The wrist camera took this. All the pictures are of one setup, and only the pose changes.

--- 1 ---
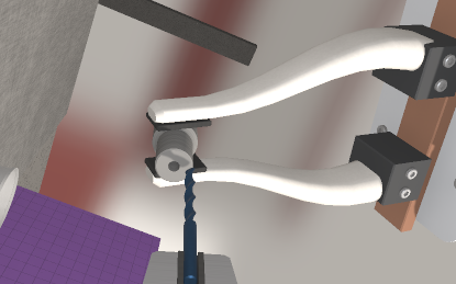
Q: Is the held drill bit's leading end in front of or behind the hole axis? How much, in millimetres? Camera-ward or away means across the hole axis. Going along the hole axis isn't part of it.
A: 0 mm

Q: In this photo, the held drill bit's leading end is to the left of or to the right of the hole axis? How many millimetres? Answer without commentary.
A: Right, 5 mm

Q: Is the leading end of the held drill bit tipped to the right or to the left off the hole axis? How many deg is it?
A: 0°

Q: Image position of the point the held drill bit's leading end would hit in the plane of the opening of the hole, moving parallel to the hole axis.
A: (190, 167)

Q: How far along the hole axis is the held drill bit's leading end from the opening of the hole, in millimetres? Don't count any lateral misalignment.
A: 2 mm

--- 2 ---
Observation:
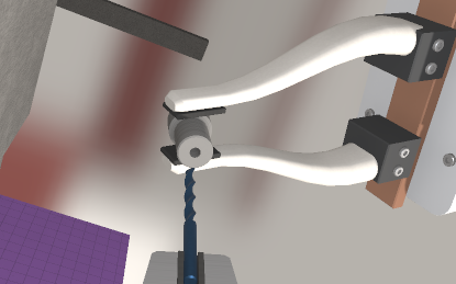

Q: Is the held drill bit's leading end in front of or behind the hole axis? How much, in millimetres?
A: In front, 1 mm

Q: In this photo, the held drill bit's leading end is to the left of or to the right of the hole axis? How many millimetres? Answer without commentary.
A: Left, 2 mm

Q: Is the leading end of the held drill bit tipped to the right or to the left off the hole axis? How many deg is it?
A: Right, 5°

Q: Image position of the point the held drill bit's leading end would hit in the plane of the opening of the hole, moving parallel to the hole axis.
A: (186, 152)

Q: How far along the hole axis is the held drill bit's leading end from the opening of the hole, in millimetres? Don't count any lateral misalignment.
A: 11 mm

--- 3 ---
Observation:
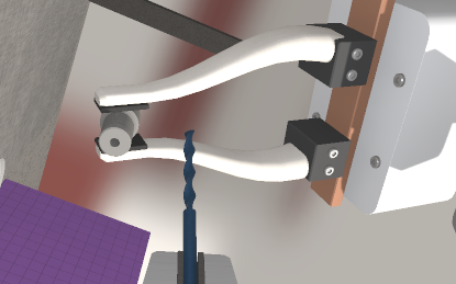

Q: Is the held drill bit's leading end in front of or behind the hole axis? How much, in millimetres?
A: In front, 24 mm

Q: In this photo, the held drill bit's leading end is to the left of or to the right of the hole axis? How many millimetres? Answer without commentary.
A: Right, 21 mm

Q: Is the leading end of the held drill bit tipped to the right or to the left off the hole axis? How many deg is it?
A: Left, 3°

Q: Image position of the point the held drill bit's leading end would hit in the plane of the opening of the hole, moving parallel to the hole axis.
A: (189, 85)

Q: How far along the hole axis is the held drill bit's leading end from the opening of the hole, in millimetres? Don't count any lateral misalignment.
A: 34 mm

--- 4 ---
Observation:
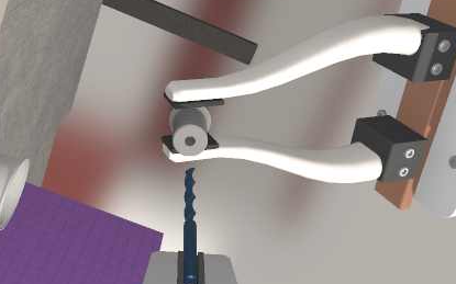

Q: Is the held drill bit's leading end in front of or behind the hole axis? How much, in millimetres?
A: 0 mm

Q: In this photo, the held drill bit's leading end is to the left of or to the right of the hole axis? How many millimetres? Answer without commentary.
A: 0 mm

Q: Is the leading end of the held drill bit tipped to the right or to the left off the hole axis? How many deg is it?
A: 0°

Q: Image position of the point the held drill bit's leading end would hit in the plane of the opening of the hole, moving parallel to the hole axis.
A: (190, 141)

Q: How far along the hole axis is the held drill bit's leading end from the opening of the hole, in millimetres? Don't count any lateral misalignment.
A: 19 mm

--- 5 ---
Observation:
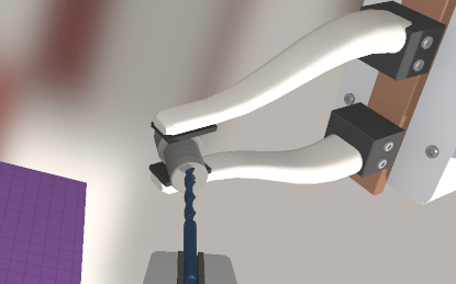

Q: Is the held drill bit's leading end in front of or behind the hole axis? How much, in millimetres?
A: In front, 3 mm

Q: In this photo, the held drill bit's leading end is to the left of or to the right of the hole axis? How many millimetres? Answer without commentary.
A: Right, 1 mm

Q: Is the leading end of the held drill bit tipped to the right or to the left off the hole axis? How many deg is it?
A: Right, 8°

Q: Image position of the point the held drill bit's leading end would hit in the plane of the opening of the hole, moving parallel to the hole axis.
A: (189, 169)

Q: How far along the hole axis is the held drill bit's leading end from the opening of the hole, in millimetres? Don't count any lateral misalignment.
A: 0 mm

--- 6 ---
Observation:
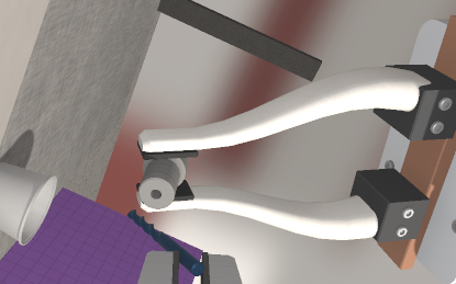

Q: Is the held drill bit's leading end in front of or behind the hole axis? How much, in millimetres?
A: Behind, 3 mm

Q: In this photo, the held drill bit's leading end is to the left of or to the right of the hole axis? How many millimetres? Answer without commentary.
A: Left, 5 mm

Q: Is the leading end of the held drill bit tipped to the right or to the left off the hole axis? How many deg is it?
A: Left, 22°

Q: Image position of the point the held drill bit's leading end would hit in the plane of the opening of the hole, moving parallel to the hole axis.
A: (137, 197)

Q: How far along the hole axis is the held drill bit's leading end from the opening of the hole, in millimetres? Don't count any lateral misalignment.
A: 9 mm
